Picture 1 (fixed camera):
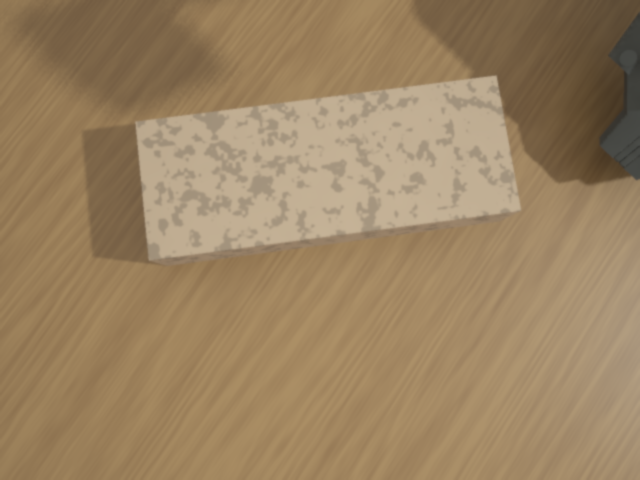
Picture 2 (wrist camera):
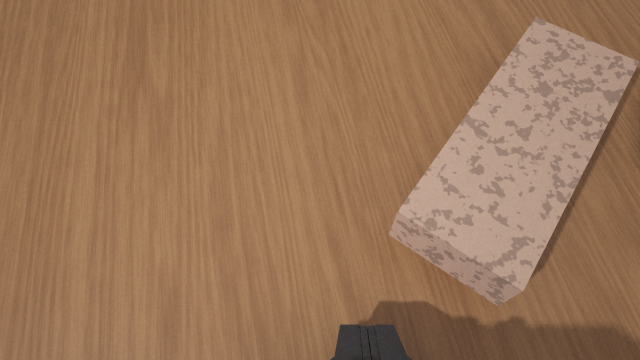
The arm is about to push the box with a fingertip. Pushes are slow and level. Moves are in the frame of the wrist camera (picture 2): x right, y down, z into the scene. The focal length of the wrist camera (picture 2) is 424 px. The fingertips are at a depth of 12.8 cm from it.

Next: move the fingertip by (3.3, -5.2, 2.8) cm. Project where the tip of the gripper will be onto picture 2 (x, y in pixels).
(446, 176)

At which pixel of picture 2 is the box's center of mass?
(519, 144)

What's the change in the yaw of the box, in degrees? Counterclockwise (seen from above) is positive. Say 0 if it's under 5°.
-9
